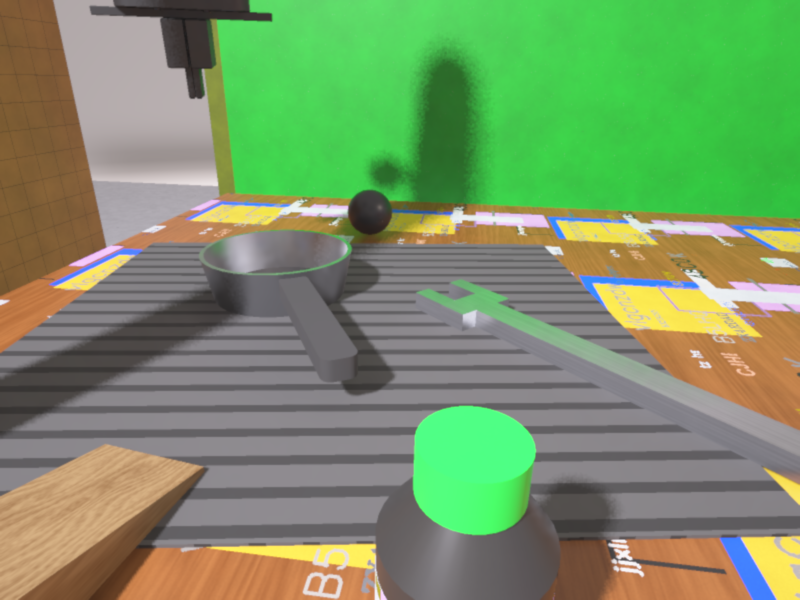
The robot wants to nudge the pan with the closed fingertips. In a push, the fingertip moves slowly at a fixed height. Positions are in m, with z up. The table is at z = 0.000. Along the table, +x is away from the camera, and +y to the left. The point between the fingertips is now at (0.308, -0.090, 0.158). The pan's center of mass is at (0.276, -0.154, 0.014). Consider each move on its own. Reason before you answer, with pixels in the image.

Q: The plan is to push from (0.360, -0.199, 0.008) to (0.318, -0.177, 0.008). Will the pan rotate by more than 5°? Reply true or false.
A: Center of mass: (282, 280)
Path: (344, 256) to (316, 270)
The line of the push goes through the center of mass.
That leaves almost no lever to turn it.
Answer: false

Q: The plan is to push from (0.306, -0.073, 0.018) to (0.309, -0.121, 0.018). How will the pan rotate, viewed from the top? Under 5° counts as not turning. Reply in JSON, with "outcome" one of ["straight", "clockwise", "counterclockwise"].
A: Center of mass: (282, 280)
Path: (199, 263) to (252, 263)
Looking along the push, its line passes 0.035 m left of the center of mass.
Pushing on the left turns it clockwise.
Answer: {"outcome": "clockwise"}

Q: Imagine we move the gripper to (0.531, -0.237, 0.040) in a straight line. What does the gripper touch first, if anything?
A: Path of the gripper's tip: (197, 97) to (386, 192)
Height above the table: 0.158 m to 0.040 m
Nothing is in the way.
Answer: Nothing
